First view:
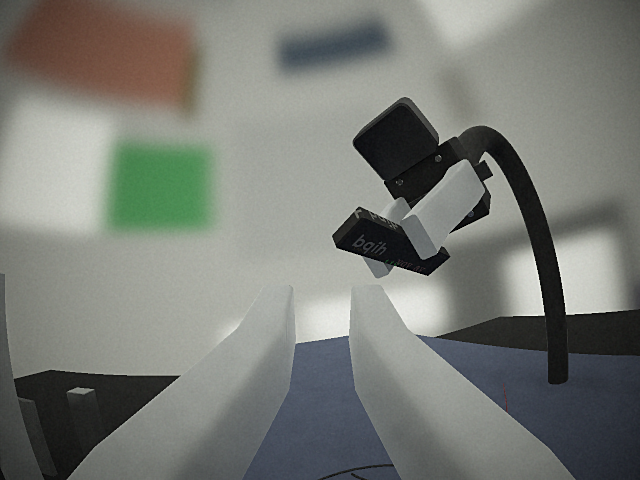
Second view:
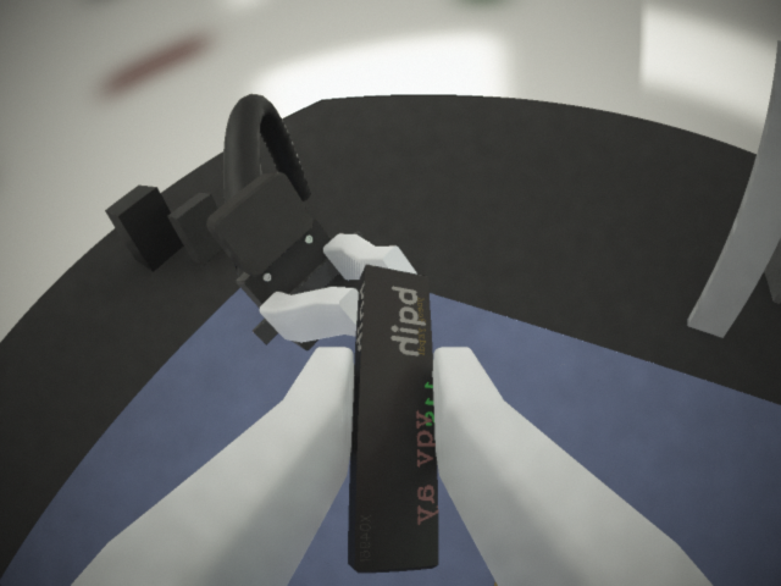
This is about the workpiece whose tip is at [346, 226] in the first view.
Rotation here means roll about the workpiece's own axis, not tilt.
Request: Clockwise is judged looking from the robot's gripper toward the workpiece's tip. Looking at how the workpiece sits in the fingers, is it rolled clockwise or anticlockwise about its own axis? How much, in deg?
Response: 18 degrees clockwise
